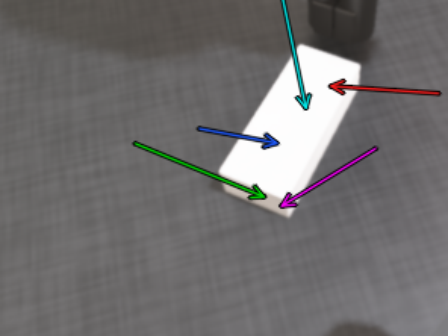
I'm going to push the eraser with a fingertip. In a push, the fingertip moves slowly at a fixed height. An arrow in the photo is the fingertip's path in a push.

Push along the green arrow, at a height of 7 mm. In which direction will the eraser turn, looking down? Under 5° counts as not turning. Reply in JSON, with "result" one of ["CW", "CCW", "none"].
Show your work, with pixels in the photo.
The push goes from (134, 143) to (263, 196).
In the photo, it goes mostly right.
The center of mass is at (294, 125).
The push's line passes below the center of mass.
Pushing right, below the center of mass, turns it counterclockwise.
Answer: {"result": "CCW"}
